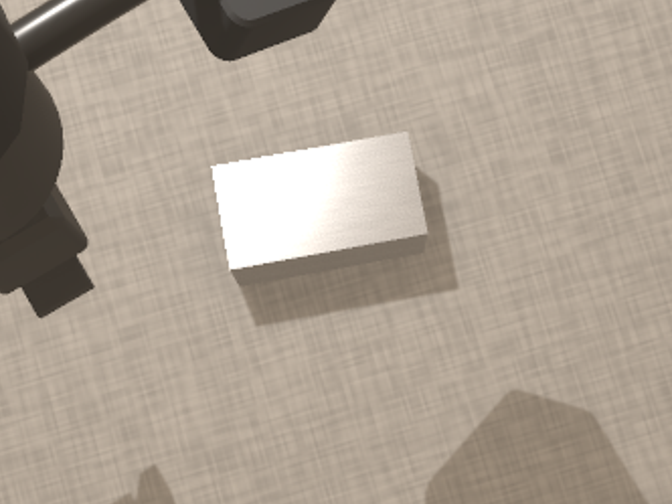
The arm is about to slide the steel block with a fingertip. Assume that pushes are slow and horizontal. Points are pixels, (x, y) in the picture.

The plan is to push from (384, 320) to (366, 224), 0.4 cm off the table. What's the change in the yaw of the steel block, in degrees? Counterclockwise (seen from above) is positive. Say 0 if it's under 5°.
32
